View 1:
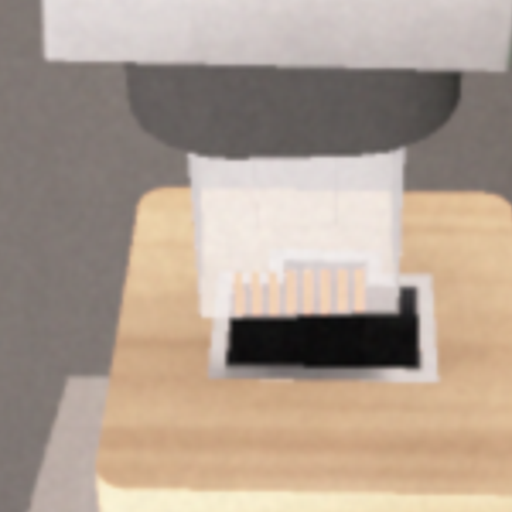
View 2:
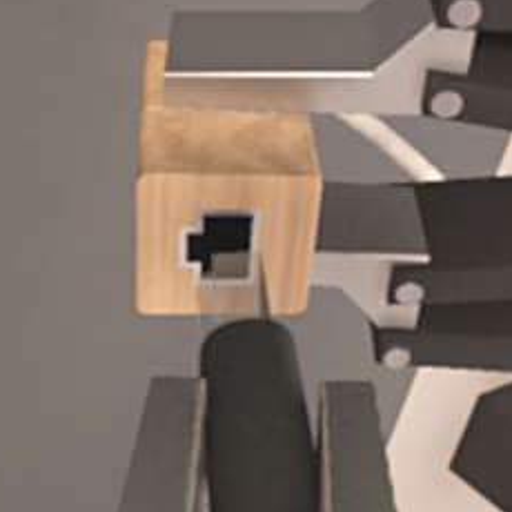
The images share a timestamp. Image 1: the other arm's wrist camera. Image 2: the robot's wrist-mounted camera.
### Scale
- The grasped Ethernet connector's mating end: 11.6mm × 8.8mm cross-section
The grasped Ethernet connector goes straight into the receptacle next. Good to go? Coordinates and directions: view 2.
No. Swing the grasped Ethernet connector's tail end 3° left, pivoting on its tip. Twist it 3° clockwise, as seen from its tail end. Shift the grasped Ethernet connector 1 mm left and 2 mm to the near side. Then push it straight in.
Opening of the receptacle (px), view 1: [324, 325]
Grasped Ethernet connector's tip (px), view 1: [298, 275]
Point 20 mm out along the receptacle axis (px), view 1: [328, 74]
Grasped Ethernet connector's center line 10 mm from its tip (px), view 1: [296, 154]
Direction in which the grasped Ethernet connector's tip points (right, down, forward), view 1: [0.00, 0.81, 0.59]
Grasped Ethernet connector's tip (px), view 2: [236, 283]
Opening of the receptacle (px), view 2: [226, 247]
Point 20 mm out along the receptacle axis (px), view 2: [231, 352]
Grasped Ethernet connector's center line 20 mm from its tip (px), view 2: [251, 397]
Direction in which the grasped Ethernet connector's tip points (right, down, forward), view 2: [-0.13, -0.54, 0.83]
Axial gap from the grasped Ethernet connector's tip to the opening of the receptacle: 6 mm
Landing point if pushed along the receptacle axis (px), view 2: [234, 256]
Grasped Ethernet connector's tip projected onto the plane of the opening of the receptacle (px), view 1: [298, 340]
